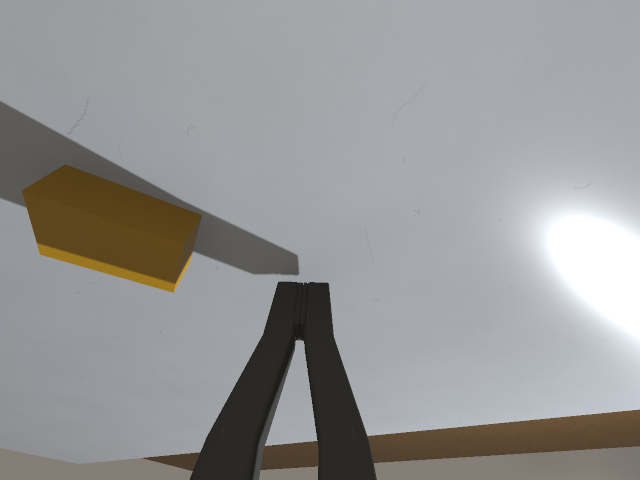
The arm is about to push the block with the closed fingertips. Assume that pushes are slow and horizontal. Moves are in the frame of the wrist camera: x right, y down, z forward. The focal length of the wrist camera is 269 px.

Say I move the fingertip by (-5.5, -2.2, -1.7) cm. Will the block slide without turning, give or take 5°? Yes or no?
Yes
